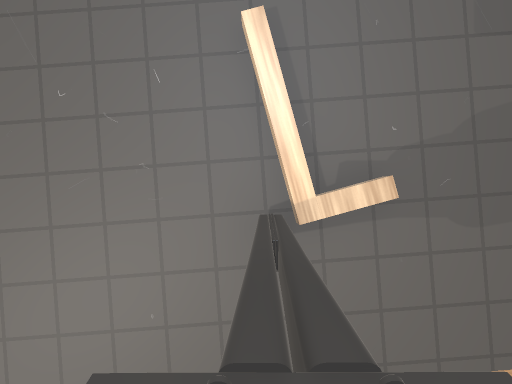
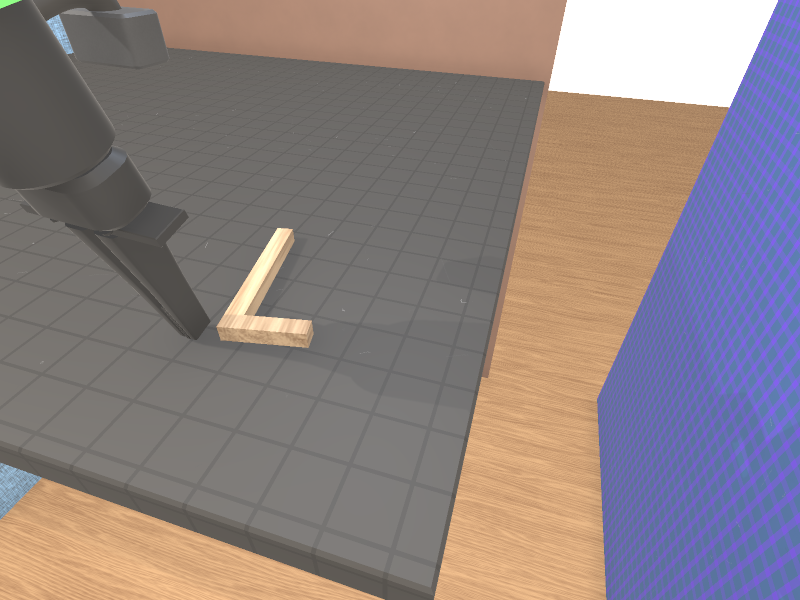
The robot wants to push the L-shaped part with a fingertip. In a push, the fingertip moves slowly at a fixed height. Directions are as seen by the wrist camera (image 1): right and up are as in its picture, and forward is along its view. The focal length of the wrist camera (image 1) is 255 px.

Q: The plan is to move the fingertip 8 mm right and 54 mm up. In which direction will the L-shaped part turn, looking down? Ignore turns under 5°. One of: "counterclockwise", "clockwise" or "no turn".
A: no turn

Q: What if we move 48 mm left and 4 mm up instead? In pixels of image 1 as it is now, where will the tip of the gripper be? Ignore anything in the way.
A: (194, 220)

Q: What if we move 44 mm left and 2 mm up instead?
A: (200, 223)

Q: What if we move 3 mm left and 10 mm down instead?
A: (265, 242)

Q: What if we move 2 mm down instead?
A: (270, 228)

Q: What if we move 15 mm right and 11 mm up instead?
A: (294, 209)
